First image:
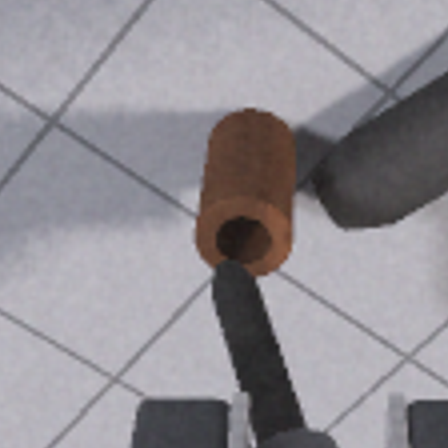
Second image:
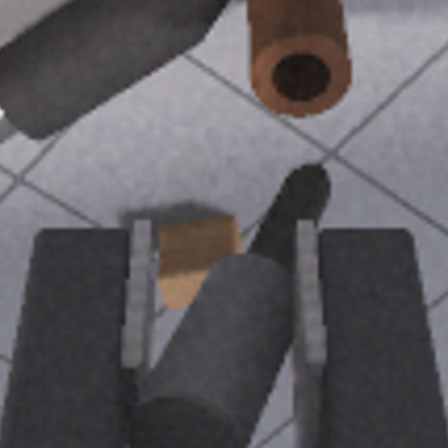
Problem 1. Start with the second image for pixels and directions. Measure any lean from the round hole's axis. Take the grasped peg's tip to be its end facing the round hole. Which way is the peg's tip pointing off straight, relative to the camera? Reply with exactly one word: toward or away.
away
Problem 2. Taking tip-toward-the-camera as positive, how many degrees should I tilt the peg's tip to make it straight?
14 degrees
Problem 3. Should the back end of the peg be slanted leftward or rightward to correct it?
It should be slanted rightward.
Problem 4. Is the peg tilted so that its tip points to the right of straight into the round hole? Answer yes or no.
yes
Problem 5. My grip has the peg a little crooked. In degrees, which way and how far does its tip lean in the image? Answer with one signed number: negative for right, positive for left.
-15°
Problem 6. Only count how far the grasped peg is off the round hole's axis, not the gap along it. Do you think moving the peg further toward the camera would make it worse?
No
